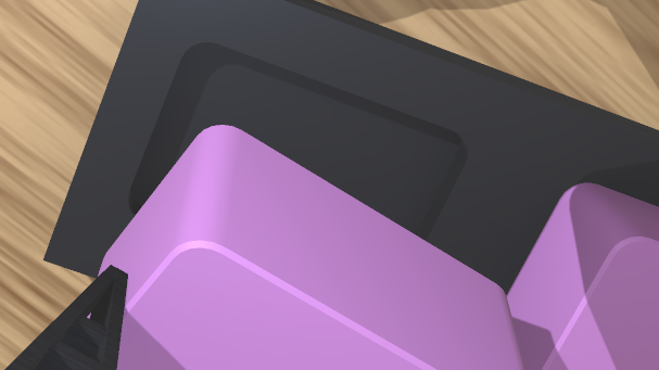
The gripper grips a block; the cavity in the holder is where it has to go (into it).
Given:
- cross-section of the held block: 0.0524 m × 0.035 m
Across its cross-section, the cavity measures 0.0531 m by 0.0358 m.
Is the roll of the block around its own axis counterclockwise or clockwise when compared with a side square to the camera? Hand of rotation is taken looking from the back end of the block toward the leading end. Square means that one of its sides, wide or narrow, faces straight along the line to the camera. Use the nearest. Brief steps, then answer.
Across its leading end, its midline runs from [153, 196] to [437, 361]
Square to the camera, that would run from [131, 270] to [477, 292]
So it's rolled about 34° clockwise
So: Clockwise

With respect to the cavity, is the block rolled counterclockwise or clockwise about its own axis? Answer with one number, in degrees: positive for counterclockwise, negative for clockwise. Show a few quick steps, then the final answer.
Across its leading end, its midline runs from [153, 196] to [437, 361]
Matched to the cavity, that would run from [138, 221] to [457, 339]
So it's rolled about 12° clockwise
So: -12

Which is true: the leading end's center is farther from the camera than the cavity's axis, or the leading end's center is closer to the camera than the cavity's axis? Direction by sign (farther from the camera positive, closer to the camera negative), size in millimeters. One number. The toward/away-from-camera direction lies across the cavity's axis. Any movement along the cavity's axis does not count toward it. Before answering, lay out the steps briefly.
Leading end at [299, 281], cavity at [295, 177]
Gap along the axis ≈ 26.2 mm
Pushed straight in, it lands at [284, 203]
Its miss has a component of 23.3 px farther from the camera
Scale that way ≈ 5.16 px/mm
Offset = 23.3 / 5.16 = 4.5 mm
So: 4.5

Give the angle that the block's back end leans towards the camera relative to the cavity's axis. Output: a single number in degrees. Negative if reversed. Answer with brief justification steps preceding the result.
Leading end at [299, 281]
10 mm back along its center line: [297, 330]
If it were straight, that would be at [306, 319]
The difference has a component of 10.8 px farther from the camera
At about 6.3 px/mm, that's 10.8 / 6.3 = 1.7 mm
Its back end leans asin(1.7 / 10) = 10° that way, so its leading end points closer to the camera
So: -10

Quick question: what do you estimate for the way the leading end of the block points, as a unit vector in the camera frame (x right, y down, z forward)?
[0.14, -0.47, 0.87]
